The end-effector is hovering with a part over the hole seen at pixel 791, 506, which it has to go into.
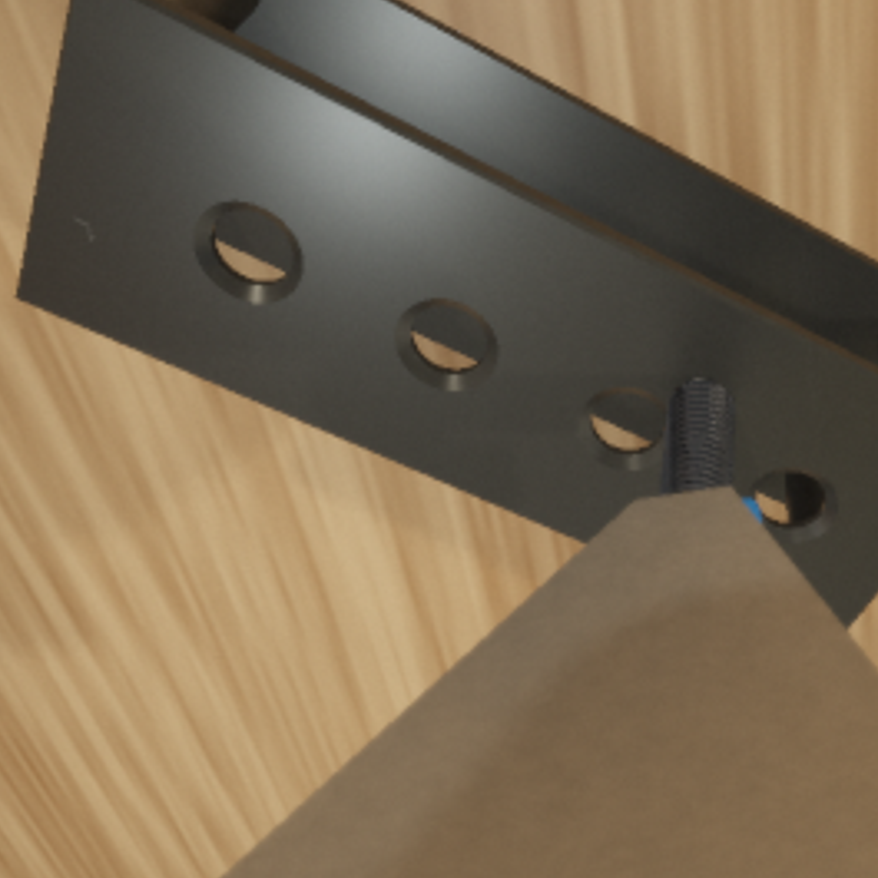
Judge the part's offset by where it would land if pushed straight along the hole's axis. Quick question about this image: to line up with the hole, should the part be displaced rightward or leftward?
It should be displaced rightward.
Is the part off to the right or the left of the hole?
It's off to the left.
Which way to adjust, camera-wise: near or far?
Far.
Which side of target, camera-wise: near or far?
Near.
